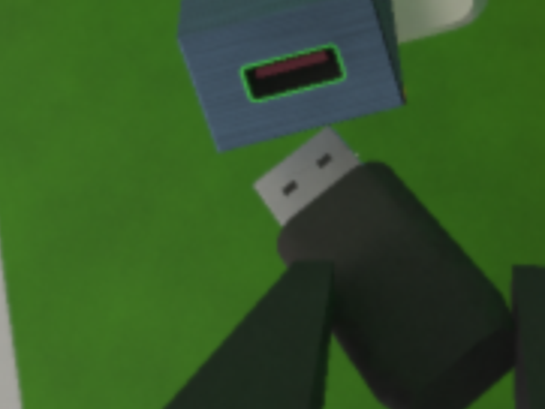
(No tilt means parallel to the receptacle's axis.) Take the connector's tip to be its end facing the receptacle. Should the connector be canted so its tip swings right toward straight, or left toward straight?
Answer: Right

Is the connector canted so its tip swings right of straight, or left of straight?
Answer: Left

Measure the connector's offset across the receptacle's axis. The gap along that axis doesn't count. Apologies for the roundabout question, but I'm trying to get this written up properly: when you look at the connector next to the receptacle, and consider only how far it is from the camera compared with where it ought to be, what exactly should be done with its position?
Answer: Move it closer to the camera

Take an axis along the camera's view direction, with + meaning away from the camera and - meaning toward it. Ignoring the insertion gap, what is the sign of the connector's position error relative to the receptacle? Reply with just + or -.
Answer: +

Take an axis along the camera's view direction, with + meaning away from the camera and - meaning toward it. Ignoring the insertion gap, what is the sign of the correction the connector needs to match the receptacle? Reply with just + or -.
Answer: -

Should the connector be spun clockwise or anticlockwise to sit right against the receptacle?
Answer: clockwise

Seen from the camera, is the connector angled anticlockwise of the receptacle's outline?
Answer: Yes

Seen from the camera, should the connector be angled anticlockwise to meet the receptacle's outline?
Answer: No

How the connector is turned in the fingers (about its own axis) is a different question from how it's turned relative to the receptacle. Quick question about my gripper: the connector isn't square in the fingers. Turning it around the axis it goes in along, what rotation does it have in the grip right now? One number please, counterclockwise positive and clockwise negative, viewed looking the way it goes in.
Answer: 31.6°

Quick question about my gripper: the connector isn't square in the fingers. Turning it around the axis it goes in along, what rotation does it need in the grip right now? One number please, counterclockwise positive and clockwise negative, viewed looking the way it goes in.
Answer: -31.6°

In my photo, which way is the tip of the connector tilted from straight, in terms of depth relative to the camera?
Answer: Away from the camera

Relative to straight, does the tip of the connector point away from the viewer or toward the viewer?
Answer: away

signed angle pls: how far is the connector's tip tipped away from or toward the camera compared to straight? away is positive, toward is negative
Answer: +5.6°

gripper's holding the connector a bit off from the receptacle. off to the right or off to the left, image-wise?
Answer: to the right
